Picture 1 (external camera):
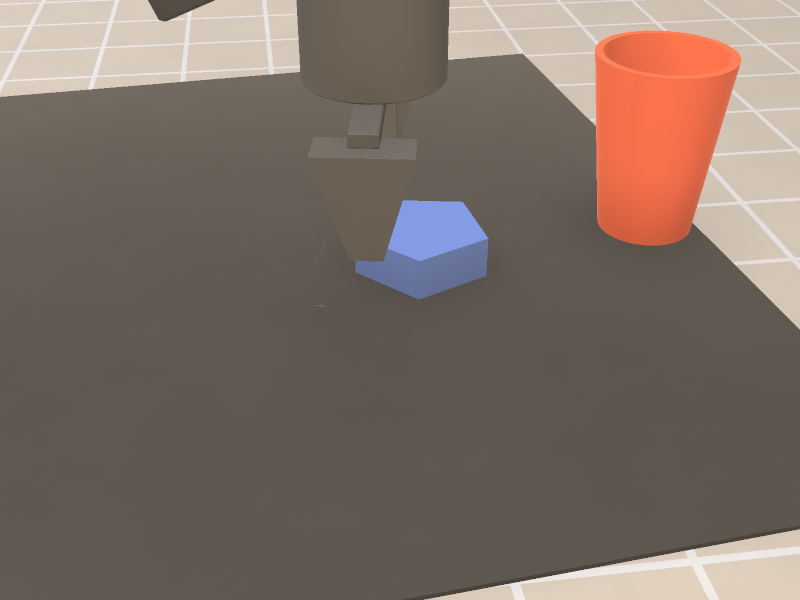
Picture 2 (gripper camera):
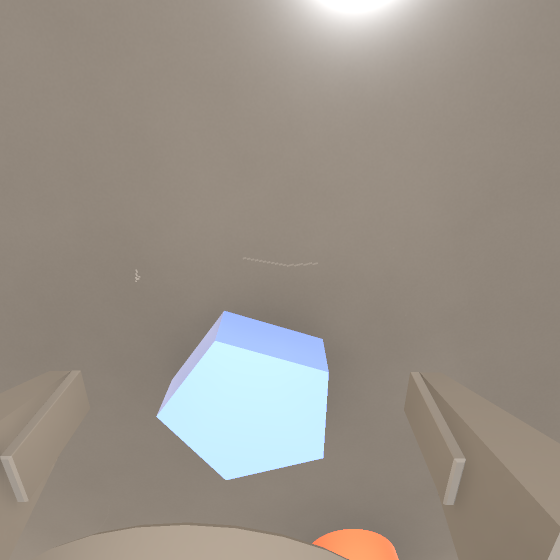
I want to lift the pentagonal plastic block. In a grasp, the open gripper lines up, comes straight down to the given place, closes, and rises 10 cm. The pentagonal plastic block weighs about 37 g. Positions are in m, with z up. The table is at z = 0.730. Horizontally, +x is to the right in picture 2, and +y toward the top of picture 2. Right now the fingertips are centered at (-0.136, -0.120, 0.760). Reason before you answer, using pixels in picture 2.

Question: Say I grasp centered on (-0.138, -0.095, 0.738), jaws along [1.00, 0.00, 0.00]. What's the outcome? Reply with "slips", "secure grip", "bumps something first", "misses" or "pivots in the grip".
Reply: Open fingertips: (97, 273) and (387, 274)
Their height above the table: 0.008 m
Way in: clear.
Between the pads: nothing. They close 0.010 m to the side of it.
Answer: misses
